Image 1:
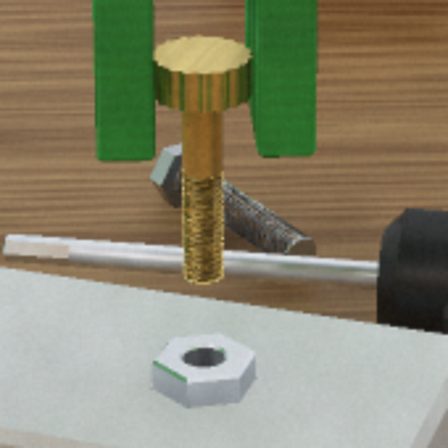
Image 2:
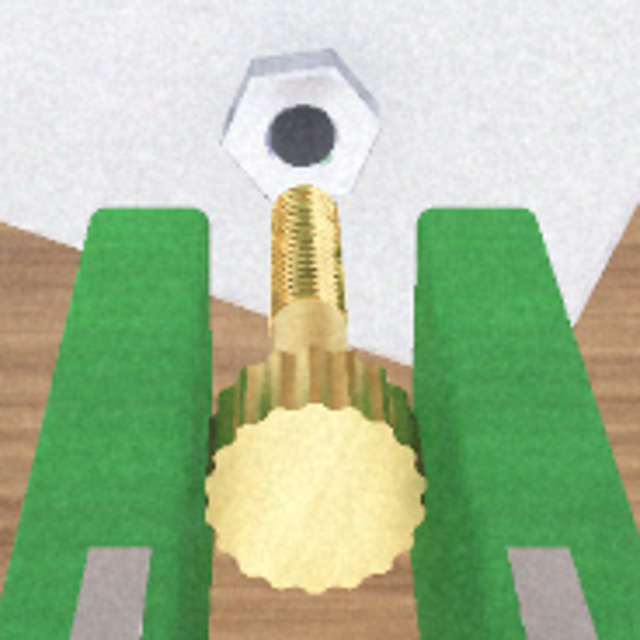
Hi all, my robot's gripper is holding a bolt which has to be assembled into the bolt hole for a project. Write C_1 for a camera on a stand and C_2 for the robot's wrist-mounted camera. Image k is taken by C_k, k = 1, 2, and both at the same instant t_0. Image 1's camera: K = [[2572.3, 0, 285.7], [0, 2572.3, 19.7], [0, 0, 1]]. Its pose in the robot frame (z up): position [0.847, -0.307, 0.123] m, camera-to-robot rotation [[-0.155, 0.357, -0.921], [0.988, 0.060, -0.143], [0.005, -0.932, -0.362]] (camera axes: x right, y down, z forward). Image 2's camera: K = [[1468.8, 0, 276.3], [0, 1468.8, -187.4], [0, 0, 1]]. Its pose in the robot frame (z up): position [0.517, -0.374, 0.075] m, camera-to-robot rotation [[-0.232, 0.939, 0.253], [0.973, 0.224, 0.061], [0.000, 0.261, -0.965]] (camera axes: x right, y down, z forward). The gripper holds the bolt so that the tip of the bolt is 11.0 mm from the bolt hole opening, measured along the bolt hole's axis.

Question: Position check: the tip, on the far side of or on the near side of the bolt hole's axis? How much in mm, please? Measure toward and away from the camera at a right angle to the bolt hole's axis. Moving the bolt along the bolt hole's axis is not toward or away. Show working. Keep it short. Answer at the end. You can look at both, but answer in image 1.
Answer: Image 1: tip at [203, 276], bolt hole at [204, 355]
Image 2: tip at [304, 213], bolt hole at [302, 139]
Let g be the gap along the axis, d the offset away from image 1's camera, and s the offset to the right in image 1
s ≈ 0.0 mm
In image 1 it looks 9.6 mm out along the axis: 0.88 g + 0.48 d = 9.6
In image 2 it looks 5.2 mm out along the axis: 0.46 g - 0.88 d + 0.07 s = 5.2
Solving: g = 11.0 mm, d = -0.2 mm
Answer: Near side, 0.2 mm
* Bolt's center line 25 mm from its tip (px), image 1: [201, 87]
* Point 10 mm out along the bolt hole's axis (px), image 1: [203, 283]
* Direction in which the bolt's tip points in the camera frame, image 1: [0.00, 0.93, 0.36]
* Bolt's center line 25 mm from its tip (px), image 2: [313, 447]
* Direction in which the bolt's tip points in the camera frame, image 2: [0.00, -0.26, 0.97]
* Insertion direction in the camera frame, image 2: [0.00, -0.26, 0.97]
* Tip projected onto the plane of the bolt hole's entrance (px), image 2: [302, 140]
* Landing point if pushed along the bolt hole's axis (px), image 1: [204, 356]
